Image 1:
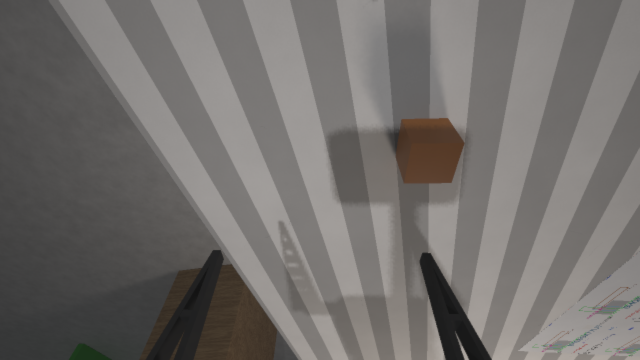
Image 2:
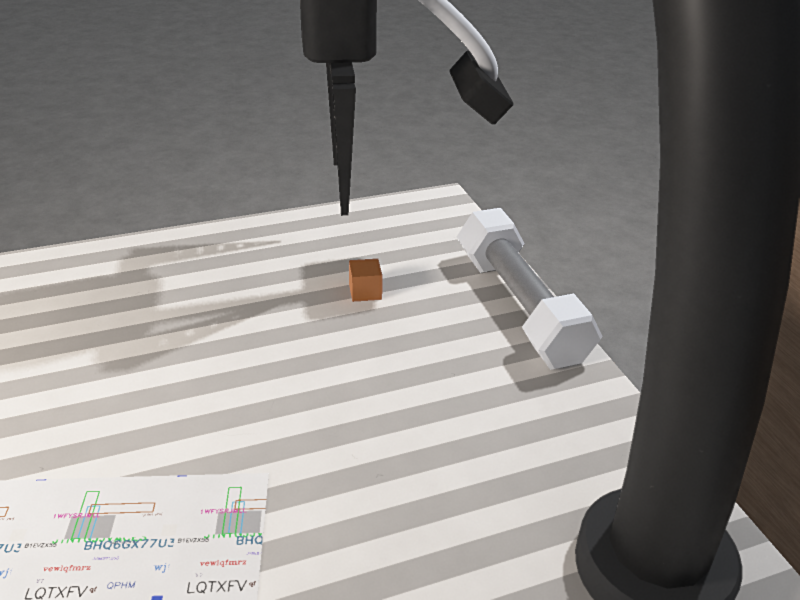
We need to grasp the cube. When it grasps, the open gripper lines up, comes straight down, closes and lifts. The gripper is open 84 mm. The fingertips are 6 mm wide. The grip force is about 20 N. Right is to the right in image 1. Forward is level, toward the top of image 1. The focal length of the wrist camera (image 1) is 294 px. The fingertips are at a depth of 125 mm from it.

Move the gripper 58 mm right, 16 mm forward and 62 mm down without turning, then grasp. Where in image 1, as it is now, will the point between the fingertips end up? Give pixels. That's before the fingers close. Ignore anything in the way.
(429, 145)

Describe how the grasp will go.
It's held firmly, and lifts cleanly.

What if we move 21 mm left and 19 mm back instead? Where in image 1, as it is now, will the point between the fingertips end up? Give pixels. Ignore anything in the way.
(275, 279)

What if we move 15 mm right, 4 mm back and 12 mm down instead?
(353, 240)

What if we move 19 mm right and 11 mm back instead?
(364, 271)

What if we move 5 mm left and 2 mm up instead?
(309, 258)

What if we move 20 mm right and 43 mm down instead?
(358, 189)

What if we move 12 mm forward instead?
(321, 237)

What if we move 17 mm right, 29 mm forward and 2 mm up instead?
(368, 211)
